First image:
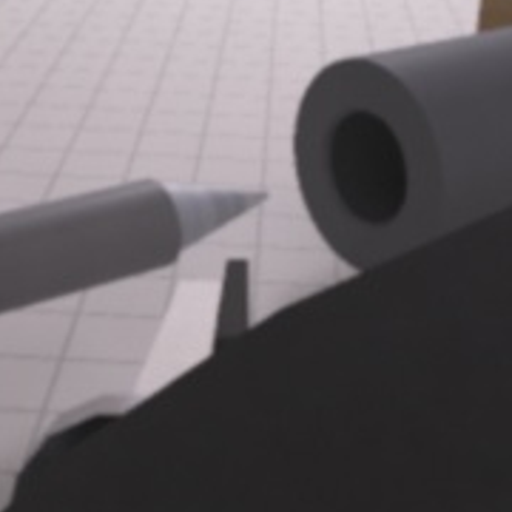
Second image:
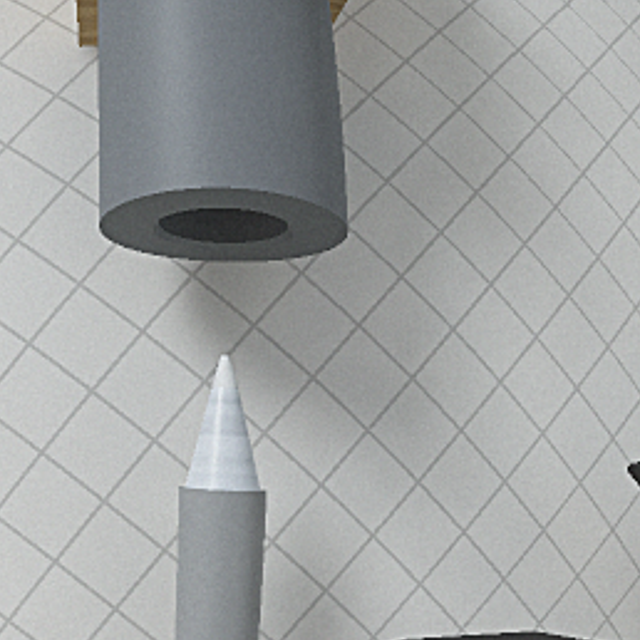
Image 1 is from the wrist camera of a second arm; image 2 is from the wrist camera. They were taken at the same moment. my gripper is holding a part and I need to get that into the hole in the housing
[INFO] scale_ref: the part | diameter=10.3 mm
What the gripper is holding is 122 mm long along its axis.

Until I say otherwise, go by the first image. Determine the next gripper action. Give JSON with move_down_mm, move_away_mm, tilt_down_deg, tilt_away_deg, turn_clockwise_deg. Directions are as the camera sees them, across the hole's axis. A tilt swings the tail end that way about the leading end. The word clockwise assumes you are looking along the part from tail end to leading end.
{"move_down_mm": 0.0, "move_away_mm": 0.1, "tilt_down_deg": 0, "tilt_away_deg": 0, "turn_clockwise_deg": 0}
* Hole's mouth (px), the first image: (363,169)
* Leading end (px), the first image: (266,194)
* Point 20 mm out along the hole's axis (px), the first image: (237,202)
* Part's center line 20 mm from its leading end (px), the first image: (123,231)
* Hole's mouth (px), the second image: (223,230)
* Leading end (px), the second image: (225,356)
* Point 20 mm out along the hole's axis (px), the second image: (224,392)
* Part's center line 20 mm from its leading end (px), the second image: (221,525)
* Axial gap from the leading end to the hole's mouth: 15.6 mm
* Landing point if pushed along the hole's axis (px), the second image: (224,230)
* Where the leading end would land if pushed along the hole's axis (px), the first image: (363,169)
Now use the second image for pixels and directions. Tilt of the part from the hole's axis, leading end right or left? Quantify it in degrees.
0 degrees
